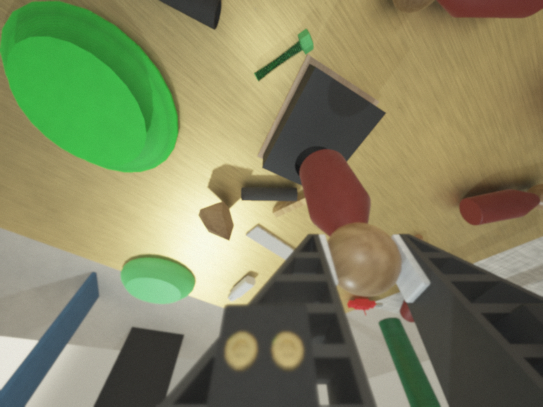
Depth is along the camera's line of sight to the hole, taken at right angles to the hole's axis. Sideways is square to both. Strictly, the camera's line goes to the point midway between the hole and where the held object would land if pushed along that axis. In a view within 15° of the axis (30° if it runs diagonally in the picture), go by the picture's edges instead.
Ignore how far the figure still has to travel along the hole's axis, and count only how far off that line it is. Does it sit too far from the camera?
No.
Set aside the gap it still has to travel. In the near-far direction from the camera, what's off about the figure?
It's too near the camera.
